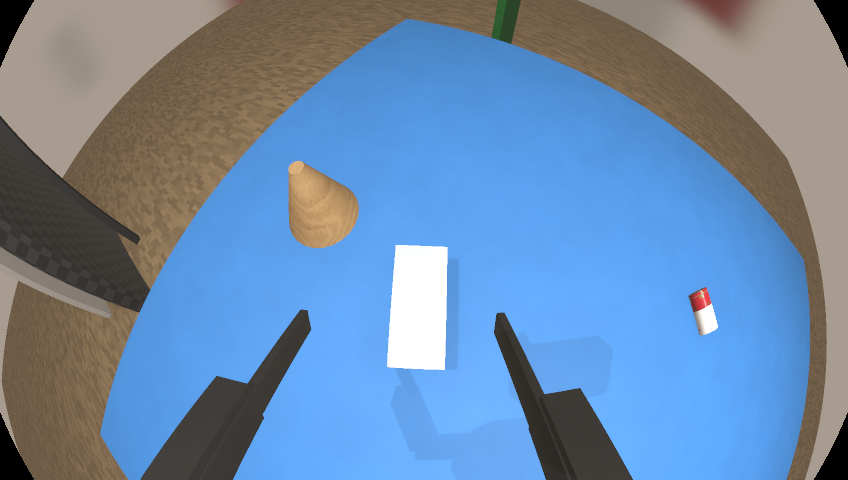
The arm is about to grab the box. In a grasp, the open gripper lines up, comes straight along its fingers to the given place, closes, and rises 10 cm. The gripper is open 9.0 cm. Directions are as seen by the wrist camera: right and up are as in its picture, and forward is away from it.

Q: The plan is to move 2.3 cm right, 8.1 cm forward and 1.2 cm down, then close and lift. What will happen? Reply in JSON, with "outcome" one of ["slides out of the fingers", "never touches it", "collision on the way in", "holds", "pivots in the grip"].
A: {"outcome": "holds"}

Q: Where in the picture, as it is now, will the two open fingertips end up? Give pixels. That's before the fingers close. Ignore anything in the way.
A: (380, 308) and (498, 307)
